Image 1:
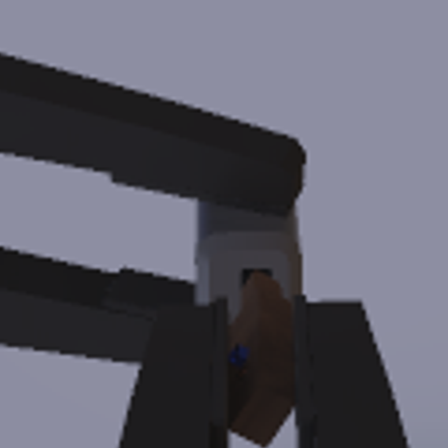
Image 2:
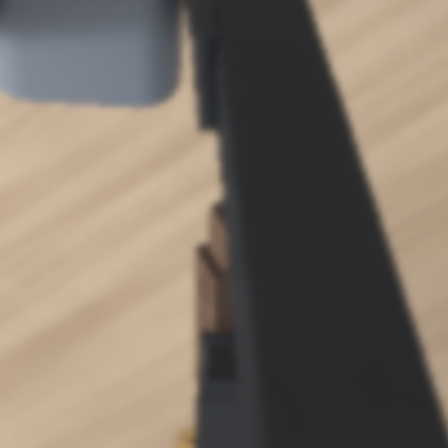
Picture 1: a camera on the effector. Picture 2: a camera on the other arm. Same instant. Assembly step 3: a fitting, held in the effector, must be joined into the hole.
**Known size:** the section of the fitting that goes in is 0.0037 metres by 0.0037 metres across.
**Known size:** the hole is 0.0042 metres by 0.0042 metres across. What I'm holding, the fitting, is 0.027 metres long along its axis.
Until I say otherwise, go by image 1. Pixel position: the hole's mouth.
(257, 282)

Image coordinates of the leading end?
(260, 287)

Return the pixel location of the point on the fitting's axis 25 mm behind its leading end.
(262, 405)

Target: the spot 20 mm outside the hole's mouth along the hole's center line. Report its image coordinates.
(261, 362)

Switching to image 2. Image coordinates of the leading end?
(233, 210)

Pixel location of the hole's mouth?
(115, 52)

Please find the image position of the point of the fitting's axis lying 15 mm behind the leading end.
(231, 308)

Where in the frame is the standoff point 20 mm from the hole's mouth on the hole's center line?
(121, 192)

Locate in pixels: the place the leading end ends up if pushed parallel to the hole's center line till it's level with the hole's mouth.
(234, 59)

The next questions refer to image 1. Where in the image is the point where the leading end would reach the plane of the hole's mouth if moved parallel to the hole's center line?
(255, 206)

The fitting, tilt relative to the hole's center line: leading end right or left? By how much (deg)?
Right, 1.1 deg

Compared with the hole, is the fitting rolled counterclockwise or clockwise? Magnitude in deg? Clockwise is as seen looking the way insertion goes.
Hard to tell from this view: somewhere between 39.0 deg clockwise and 8.0 deg clockwise. A closer look or another angle would help.

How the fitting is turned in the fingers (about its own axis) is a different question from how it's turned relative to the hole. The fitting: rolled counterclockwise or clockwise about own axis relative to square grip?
Clockwise

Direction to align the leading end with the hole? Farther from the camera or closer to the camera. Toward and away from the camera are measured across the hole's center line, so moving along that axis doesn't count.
Farther

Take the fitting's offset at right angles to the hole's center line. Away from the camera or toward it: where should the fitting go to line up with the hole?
Away from it

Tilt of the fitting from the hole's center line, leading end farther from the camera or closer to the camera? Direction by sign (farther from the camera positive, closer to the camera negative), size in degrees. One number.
-0.4

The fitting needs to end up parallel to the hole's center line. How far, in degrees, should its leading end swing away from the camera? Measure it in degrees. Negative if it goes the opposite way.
0.4

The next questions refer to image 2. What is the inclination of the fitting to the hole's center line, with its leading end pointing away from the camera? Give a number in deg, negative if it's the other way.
1.1
